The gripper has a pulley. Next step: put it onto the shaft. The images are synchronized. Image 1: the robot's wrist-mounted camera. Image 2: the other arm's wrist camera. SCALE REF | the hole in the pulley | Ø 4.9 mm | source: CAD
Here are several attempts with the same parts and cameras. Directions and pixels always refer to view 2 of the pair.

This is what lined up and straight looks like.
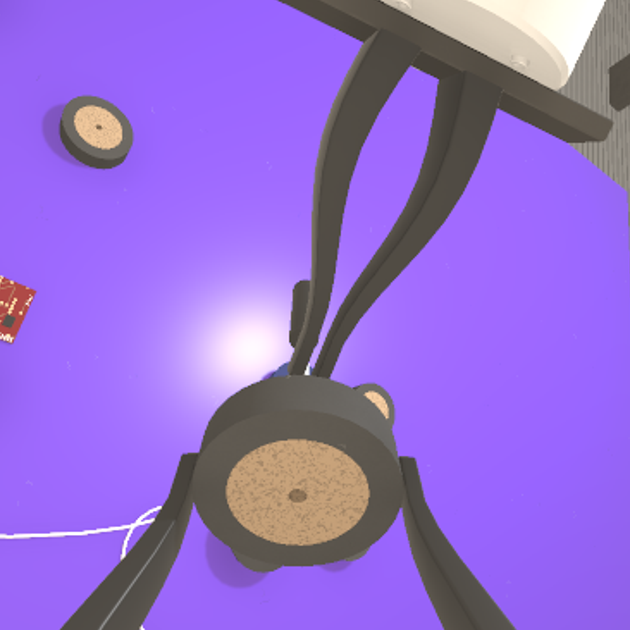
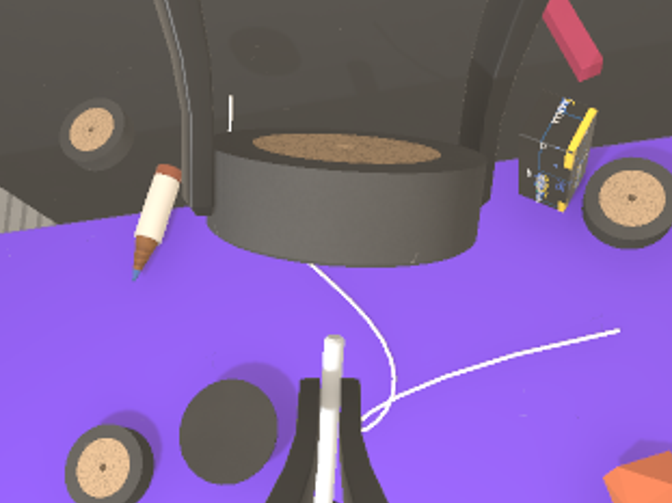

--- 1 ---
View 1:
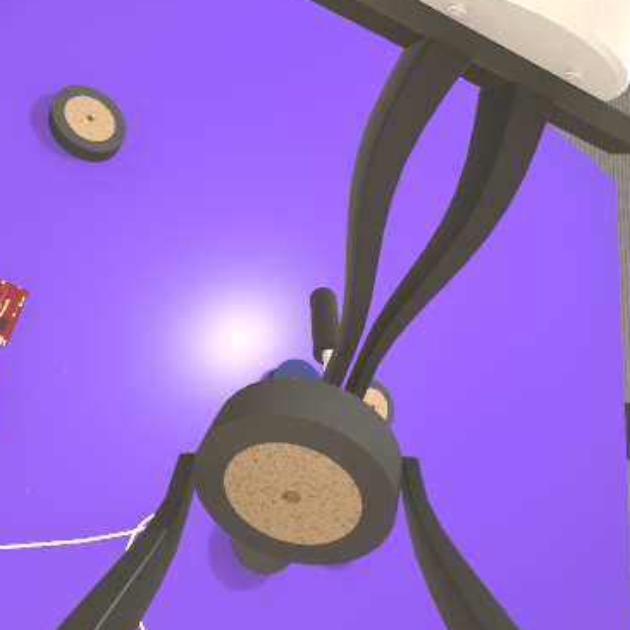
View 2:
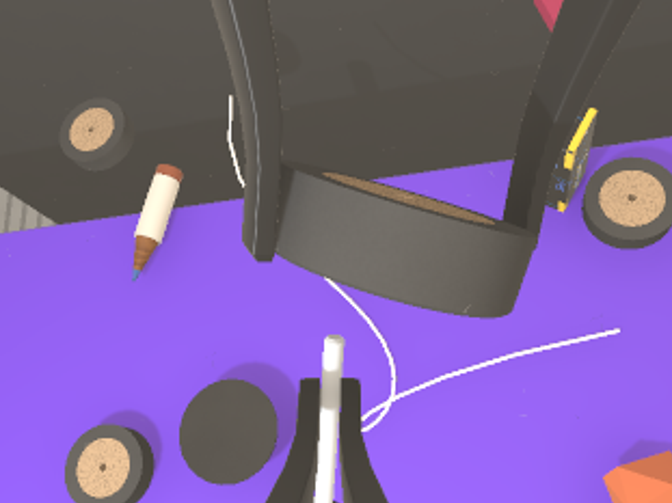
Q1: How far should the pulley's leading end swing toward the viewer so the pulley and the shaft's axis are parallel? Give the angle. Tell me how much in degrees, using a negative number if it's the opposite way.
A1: -8
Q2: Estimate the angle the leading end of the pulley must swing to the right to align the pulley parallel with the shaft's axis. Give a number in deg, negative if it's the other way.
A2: 12
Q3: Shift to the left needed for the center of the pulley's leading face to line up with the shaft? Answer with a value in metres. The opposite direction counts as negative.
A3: 0.010
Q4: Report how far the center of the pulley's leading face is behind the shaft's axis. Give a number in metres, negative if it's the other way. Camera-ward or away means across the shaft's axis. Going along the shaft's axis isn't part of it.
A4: 0.002
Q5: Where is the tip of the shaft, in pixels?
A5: (334, 336)
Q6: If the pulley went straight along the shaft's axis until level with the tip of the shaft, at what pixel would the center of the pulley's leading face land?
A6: (379, 337)
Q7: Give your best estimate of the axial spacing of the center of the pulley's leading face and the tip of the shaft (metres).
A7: 0.015 m

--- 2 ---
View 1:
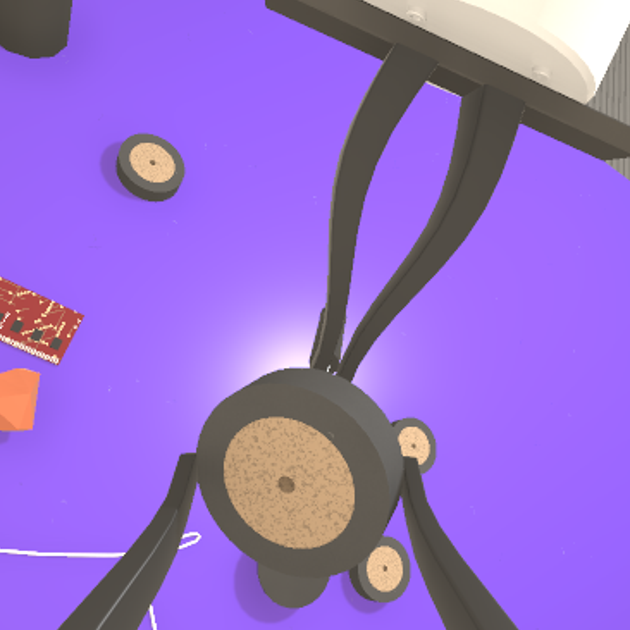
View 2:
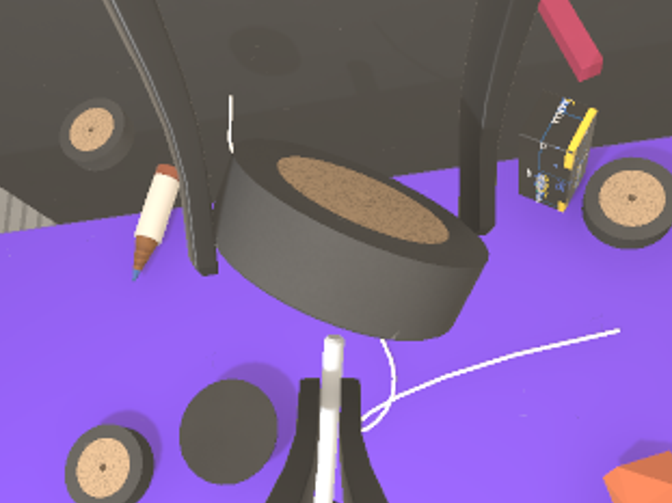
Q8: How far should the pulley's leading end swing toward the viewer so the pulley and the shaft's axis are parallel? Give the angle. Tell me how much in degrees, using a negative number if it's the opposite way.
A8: 4
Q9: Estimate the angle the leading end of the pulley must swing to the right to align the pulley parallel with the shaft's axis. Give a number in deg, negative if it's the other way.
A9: 19
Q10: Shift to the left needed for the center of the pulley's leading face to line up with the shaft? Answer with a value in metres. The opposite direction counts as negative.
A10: -0.001
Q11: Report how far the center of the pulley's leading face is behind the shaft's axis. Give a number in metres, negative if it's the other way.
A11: 0.000
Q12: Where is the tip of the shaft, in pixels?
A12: (334, 336)
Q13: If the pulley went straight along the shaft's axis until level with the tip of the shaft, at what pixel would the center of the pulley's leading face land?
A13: (329, 337)
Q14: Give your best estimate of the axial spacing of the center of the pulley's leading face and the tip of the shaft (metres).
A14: 0.016 m

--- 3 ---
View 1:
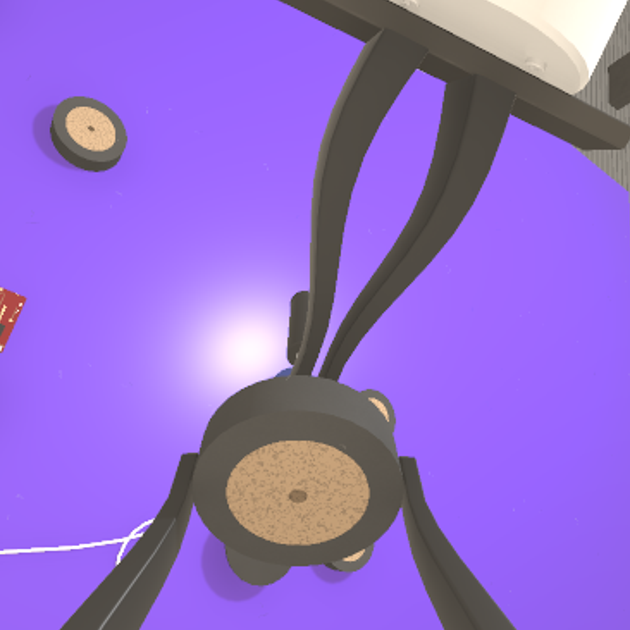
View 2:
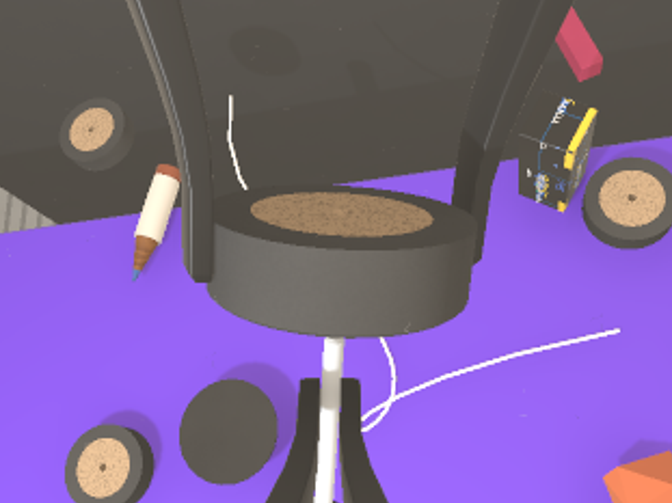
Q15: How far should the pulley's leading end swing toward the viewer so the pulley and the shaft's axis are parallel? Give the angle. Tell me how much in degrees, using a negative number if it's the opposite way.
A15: 0
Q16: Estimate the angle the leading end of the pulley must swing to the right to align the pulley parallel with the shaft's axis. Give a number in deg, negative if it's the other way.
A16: 0
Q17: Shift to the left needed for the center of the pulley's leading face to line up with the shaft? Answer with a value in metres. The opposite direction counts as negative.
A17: 0.000
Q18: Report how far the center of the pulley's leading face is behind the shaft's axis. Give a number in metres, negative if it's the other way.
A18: 0.000
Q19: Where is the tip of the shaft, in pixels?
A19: (334, 336)
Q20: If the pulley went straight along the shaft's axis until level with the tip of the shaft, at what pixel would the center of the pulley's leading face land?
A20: (334, 337)
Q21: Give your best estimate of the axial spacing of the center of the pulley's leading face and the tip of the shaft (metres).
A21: 0.011 m
